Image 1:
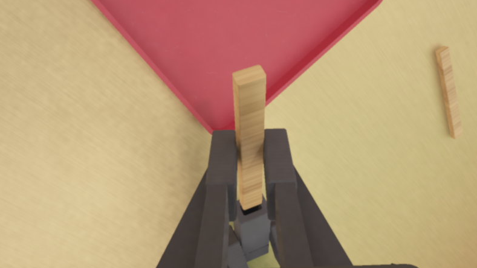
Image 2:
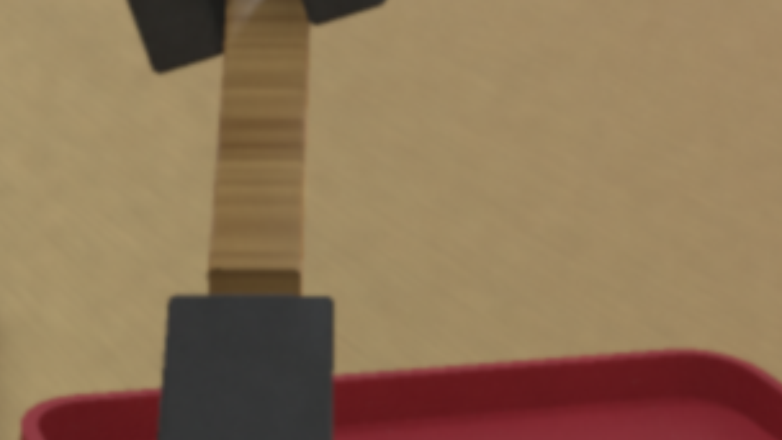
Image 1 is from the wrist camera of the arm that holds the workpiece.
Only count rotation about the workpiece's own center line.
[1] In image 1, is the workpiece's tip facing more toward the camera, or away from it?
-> away

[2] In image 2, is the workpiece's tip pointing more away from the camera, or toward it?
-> toward

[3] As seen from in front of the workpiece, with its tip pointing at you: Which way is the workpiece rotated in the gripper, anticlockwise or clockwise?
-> clockwise

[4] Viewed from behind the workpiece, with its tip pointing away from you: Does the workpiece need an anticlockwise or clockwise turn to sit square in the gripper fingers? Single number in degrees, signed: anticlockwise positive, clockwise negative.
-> -21
